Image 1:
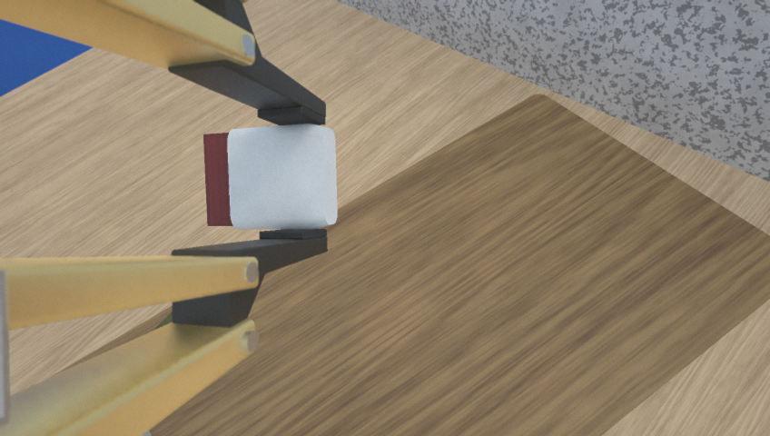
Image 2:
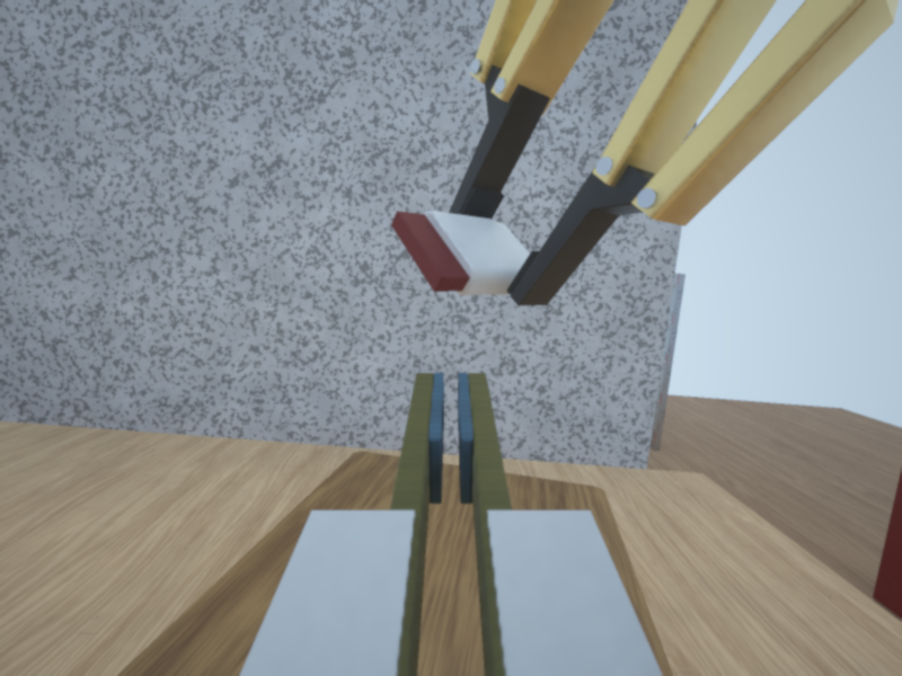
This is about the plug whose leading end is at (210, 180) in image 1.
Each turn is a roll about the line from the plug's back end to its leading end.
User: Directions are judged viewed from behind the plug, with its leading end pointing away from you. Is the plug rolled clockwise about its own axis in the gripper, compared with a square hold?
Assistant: no
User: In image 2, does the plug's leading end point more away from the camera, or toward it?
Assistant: toward
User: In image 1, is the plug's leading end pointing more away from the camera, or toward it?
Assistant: away
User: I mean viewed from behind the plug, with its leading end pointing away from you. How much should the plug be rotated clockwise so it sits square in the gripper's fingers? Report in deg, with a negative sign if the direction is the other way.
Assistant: 2
